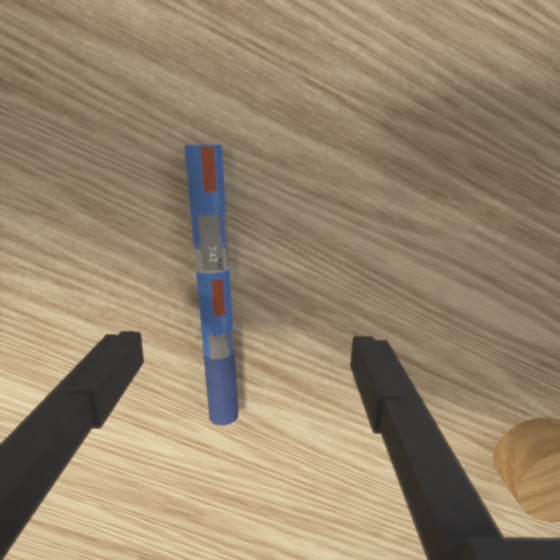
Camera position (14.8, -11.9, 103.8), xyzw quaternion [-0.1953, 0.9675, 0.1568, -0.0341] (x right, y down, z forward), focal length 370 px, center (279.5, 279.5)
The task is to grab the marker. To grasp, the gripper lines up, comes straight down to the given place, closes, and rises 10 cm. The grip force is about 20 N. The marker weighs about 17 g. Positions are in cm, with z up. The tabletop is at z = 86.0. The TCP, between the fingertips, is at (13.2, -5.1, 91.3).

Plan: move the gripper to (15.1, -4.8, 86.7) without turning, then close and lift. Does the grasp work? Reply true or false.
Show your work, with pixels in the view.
Open fingertips: (135, 293) and (296, 297)
Their height above the table: 0.7 cm
Way in: clear.
The fingers overlap it by 0.9 cm from their tips.
Width at the pads: 1.5 cm
Once gripped, the pads press on it head-on.
Weight: about 17 g
Center of mass: (214, 297), 0.1 cm horizontally from the middle of where it's gripped
The pads can hold that.
Answer: true

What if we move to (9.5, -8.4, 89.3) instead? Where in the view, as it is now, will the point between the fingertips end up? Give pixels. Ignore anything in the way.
(363, 292)

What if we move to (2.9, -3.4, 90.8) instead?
(453, 455)

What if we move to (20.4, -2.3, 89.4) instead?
(70, 323)

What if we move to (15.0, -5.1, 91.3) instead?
(202, 333)

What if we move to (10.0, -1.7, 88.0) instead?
(288, 394)

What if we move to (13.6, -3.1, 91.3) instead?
(220, 388)

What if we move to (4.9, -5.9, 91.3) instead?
(447, 404)

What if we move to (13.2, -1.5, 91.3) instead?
(215, 421)
